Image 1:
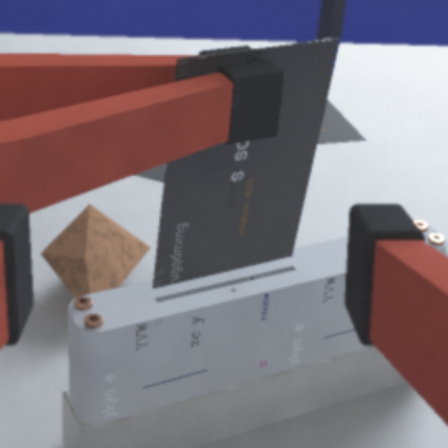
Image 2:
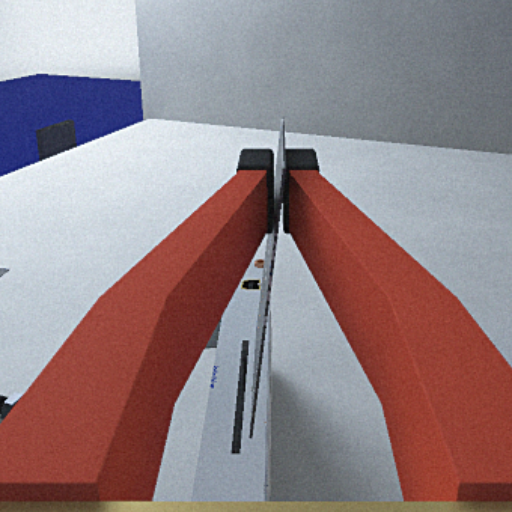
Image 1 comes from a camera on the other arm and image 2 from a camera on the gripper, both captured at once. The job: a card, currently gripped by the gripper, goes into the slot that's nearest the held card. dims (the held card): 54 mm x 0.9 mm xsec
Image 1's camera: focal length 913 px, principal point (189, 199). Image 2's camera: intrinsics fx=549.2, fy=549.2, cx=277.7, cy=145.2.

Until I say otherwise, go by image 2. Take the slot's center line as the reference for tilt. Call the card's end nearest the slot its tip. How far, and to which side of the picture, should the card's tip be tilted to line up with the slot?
7° to the right
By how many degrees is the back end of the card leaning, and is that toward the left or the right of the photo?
7°, toward the right.
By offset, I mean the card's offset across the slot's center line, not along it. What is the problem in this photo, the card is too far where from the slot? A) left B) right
B
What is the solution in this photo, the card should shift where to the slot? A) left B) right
A
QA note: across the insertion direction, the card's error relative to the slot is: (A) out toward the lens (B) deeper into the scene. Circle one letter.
A
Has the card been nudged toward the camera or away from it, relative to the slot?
Toward it
